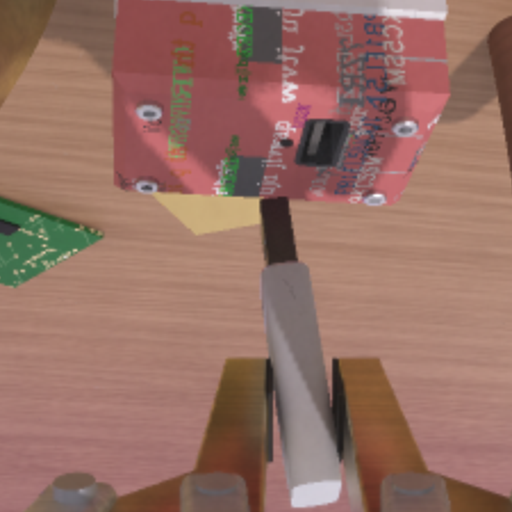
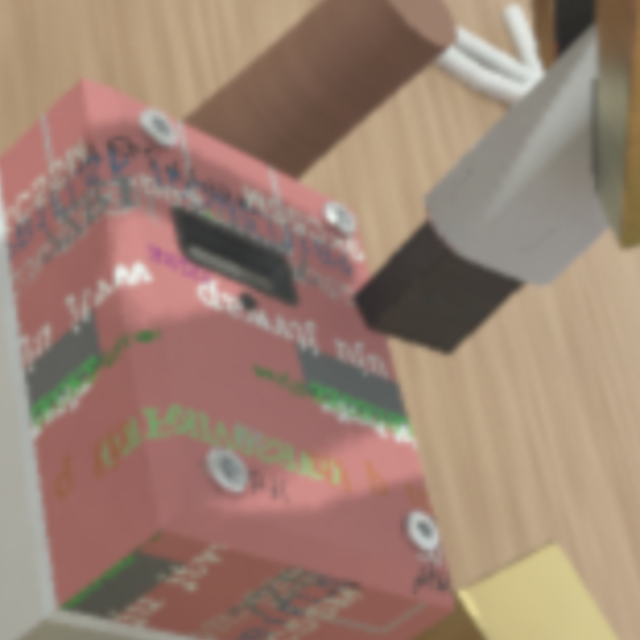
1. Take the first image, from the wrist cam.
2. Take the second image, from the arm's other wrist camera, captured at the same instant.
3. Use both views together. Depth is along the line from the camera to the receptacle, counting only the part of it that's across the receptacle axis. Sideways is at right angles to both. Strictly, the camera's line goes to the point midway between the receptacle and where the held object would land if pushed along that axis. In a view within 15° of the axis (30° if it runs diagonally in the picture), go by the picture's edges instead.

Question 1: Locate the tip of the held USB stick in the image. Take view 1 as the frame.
x=273, y=213
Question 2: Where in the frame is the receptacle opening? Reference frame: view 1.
x=321, y=143
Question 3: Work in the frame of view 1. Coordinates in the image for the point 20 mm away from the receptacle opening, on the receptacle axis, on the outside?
x=324, y=264
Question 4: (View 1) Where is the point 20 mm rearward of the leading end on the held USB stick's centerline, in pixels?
x=291, y=330
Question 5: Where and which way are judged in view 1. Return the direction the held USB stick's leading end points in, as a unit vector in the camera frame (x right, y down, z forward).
[-0.14, -0.88, 0.46]
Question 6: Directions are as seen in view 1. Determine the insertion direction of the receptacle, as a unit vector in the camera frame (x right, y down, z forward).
[0.00, -0.89, 0.47]
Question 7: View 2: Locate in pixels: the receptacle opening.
x=236, y=256
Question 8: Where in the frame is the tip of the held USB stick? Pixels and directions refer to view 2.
x=400, y=327
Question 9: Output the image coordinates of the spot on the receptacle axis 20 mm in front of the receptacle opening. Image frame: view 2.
x=388, y=128
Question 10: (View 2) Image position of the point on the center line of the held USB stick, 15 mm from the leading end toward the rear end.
x=507, y=223
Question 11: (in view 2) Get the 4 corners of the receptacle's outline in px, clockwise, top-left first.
x=177, y=211, x=282, y=258, x=292, y=300, x=186, y=254
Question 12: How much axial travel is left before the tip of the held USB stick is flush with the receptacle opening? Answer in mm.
4.8 mm
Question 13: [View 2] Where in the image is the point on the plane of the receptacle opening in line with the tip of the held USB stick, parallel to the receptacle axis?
x=365, y=354
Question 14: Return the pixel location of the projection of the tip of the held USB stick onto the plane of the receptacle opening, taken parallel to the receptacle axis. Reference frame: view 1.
x=273, y=187
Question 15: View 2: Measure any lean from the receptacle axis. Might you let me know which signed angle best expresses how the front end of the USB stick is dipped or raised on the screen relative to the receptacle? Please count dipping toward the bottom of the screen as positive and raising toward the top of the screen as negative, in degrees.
+6°
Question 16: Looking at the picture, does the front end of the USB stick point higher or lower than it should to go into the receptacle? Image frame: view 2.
lower
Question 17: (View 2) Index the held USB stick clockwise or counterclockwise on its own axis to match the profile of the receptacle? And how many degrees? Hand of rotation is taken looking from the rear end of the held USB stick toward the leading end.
Clockwise, 7°
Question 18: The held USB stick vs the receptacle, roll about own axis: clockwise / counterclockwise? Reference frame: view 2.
Counterclockwise
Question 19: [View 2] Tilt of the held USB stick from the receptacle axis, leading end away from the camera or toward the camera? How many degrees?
Toward, 5°
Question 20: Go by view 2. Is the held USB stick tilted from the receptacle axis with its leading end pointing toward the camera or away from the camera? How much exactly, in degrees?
Toward, 5°
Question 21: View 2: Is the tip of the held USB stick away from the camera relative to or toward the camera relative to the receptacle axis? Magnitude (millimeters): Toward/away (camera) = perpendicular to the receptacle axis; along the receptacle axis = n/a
Away, 6.9 mm
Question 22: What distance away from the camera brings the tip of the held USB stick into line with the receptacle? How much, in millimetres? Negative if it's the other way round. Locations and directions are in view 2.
-6.9
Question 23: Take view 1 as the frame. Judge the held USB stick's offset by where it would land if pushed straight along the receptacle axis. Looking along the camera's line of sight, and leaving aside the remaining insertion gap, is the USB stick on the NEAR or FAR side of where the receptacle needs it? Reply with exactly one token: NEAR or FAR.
FAR
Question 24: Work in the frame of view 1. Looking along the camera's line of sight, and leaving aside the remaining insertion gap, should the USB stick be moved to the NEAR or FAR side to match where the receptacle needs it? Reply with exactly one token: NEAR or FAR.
NEAR
